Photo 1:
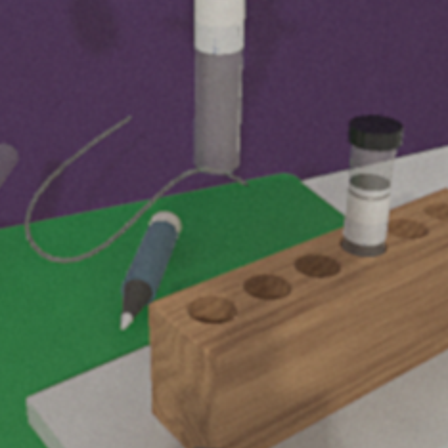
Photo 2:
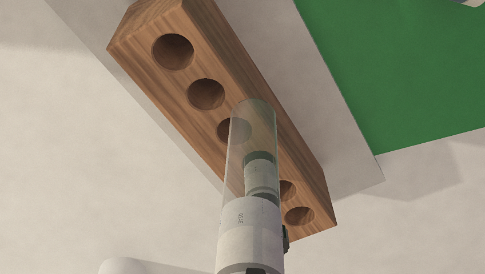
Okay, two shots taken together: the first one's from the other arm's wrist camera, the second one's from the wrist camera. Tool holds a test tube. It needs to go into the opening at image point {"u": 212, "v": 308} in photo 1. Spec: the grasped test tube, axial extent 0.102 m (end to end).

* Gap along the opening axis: 43.9 mm
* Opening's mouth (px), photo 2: (173, 53)
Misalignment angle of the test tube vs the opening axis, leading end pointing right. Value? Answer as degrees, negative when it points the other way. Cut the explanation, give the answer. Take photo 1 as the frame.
0
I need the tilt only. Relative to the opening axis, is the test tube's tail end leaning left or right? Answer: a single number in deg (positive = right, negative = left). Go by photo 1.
0
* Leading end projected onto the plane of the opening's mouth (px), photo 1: (214, 259)
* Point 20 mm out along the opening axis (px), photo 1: (213, 263)
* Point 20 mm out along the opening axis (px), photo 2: (168, 75)
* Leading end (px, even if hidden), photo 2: (253, 115)
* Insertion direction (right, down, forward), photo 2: [-0.02, -0.62, 0.79]
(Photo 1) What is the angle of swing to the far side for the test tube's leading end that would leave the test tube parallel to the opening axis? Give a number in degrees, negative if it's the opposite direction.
-3
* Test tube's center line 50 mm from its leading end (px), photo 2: (250, 215)
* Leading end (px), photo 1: (216, 165)
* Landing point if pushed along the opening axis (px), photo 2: (249, 61)
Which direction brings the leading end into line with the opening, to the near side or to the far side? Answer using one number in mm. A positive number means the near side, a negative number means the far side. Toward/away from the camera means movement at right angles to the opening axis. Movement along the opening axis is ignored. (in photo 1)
35.5
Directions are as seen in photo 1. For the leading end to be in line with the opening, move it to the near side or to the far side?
Near side
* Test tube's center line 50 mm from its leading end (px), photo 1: (218, 47)
